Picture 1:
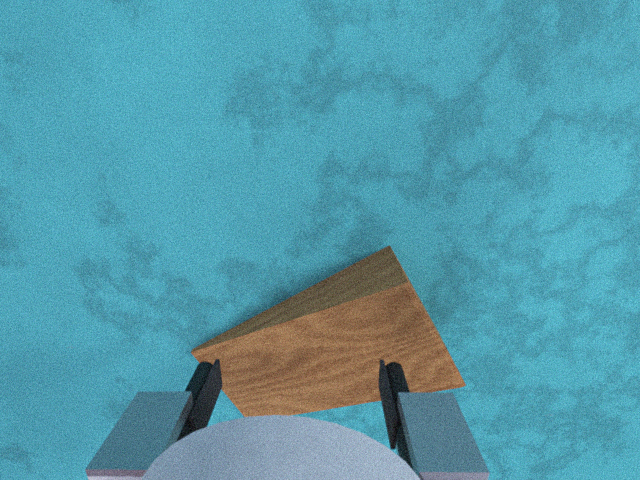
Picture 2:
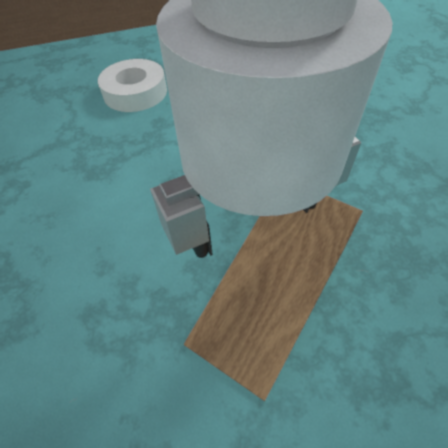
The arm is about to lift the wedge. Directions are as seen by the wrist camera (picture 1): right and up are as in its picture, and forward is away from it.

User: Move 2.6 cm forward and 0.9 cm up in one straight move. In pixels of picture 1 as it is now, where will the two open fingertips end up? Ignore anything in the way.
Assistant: [238, 329] and [370, 329]

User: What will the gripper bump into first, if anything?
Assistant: The wedge

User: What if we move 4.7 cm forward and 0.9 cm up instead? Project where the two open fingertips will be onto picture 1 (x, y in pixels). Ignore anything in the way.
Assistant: [247, 320] and [363, 320]

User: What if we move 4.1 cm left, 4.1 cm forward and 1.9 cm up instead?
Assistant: [161, 303] and [281, 303]

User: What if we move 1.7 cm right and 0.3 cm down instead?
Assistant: [266, 381] and [423, 381]

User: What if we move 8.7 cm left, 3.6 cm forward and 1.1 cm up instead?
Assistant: [60, 322] and [183, 322]

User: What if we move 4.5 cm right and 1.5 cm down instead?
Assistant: [340, 413] and [498, 413]
